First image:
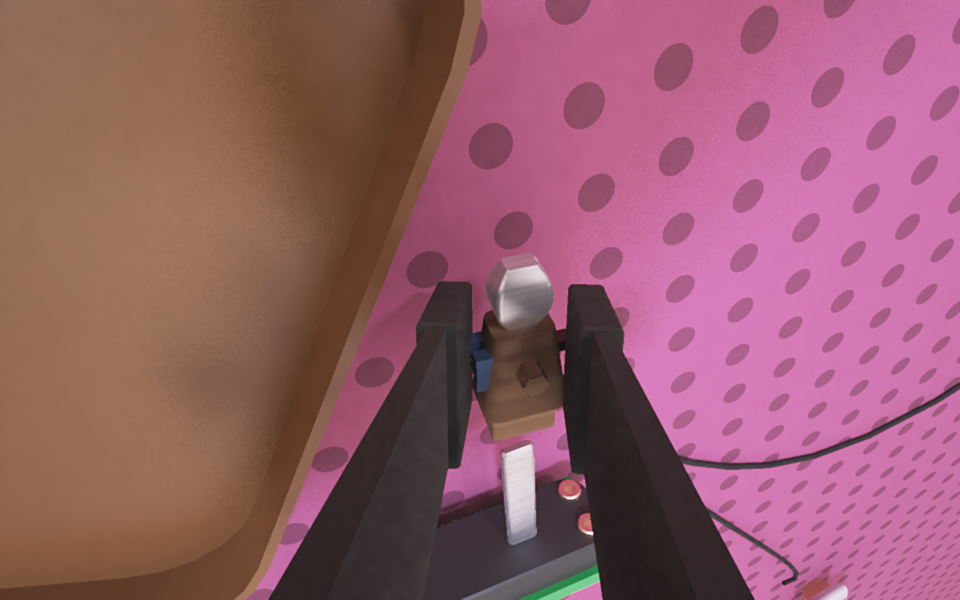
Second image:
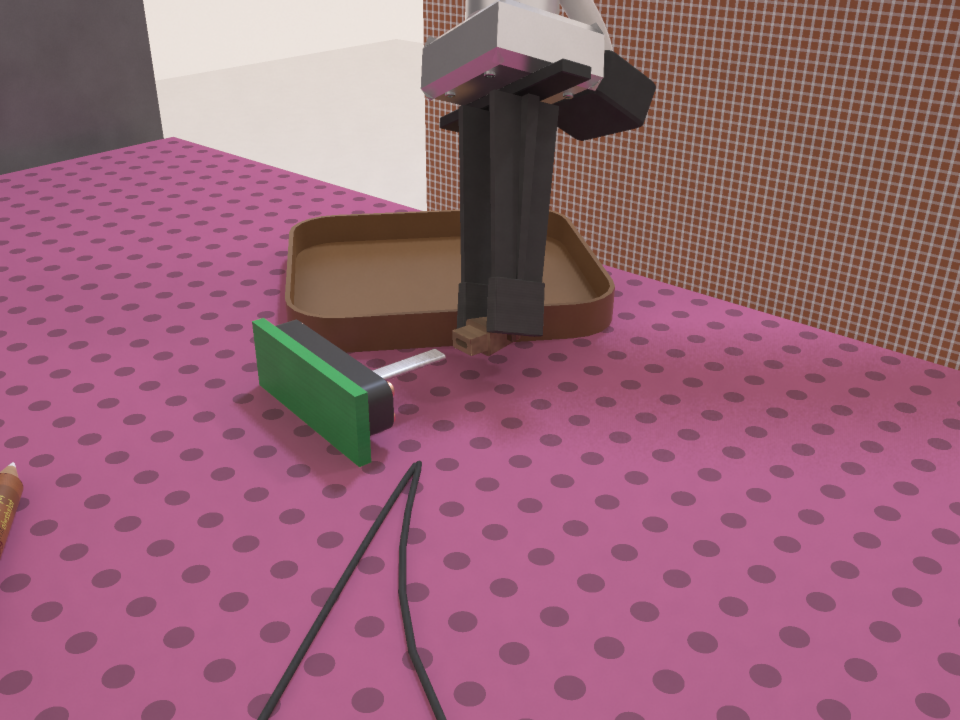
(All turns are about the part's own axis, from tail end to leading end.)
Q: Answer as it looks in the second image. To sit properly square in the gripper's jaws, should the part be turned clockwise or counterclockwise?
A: counterclockwise
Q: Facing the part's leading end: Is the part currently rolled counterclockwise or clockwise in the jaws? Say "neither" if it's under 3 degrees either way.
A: clockwise
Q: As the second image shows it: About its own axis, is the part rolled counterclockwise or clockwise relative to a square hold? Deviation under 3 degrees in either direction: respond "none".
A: clockwise
